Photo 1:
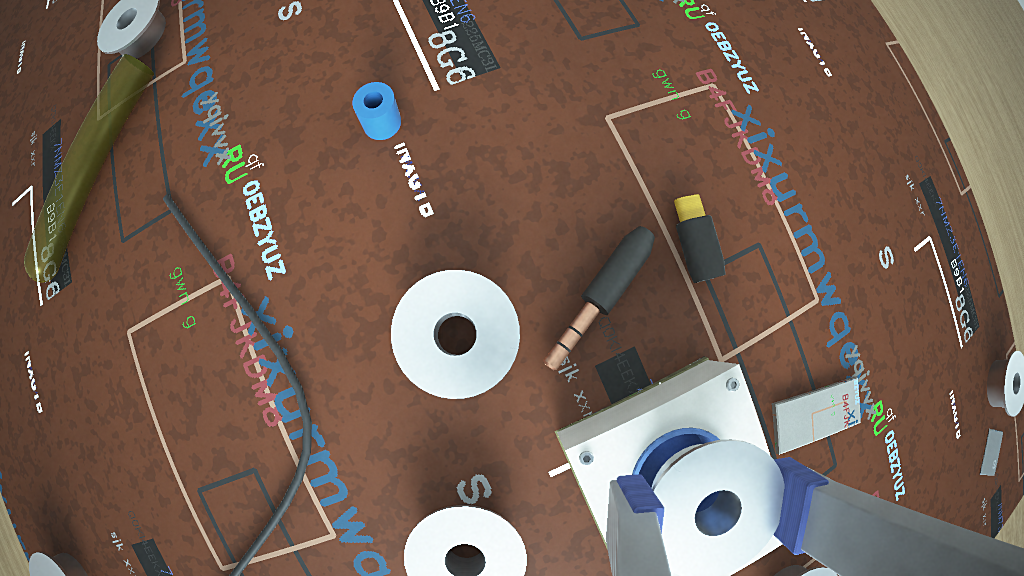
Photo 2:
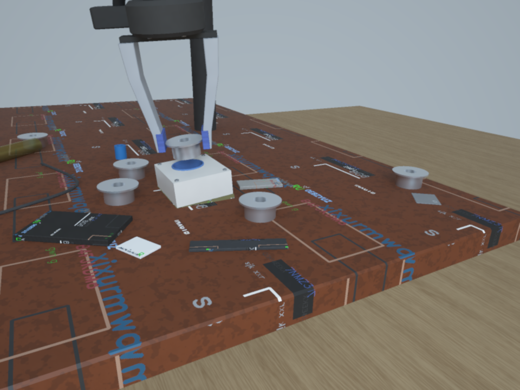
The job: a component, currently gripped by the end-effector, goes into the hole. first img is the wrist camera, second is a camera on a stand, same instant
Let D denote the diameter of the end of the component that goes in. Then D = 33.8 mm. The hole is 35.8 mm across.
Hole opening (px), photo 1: (684, 482)
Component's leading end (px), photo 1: (698, 491)
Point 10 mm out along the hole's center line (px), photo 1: (694, 490)
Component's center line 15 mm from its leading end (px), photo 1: (713, 508)
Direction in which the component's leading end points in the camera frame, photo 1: [0.06, 0.06, 1.00]
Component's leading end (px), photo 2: (187, 155)
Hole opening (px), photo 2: (187, 164)
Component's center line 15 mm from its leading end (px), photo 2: (185, 143)
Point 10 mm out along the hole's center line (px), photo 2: (186, 156)
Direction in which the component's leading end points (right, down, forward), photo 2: [0.11, 0.90, 0.43]
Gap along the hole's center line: 11.5 mm
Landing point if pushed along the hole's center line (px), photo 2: (188, 164)
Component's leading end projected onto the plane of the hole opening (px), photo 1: (686, 481)

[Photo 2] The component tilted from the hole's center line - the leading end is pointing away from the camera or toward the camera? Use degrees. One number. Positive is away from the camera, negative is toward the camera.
2

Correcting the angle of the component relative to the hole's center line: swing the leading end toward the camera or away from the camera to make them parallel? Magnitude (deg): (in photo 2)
Toward, 2°

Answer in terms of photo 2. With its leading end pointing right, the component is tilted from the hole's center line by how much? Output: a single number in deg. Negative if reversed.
3

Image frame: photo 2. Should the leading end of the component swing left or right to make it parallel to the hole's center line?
Left
